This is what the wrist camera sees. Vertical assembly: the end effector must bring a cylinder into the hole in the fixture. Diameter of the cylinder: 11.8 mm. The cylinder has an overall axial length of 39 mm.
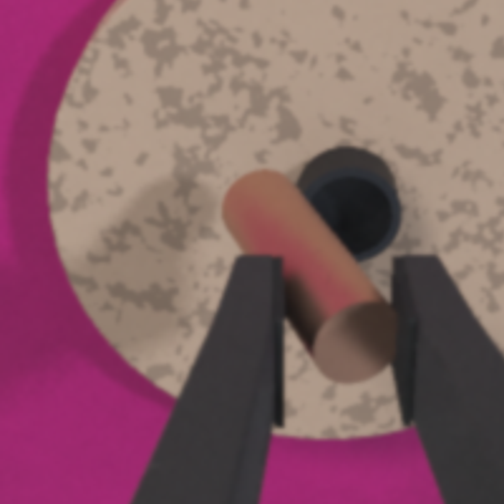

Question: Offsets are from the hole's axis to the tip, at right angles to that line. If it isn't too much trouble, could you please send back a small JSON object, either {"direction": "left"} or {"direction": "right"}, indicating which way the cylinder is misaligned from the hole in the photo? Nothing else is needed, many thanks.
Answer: {"direction": "left"}
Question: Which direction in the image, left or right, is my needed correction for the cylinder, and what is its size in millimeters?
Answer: Right, 13.4 mm
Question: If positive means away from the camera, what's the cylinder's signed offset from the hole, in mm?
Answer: -6.4 mm
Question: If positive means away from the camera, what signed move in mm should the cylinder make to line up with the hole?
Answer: +6.4 mm
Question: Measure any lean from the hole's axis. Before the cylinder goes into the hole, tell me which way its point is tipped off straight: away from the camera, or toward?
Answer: Toward
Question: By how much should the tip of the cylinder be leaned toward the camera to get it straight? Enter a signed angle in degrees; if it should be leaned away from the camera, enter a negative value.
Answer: -4°
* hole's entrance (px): x=349, y=216
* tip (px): x=259, y=206
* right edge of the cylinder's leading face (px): x=297, y=197
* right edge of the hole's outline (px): x=392, y=214
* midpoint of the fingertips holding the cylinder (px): x=337, y=305
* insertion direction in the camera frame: [0.02, -0.50, 0.86]
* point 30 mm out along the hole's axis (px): x=361, y=309
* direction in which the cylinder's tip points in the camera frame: [-0.30, -0.52, 0.80]
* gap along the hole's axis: 8.5 mm
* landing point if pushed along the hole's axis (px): x=260, y=183
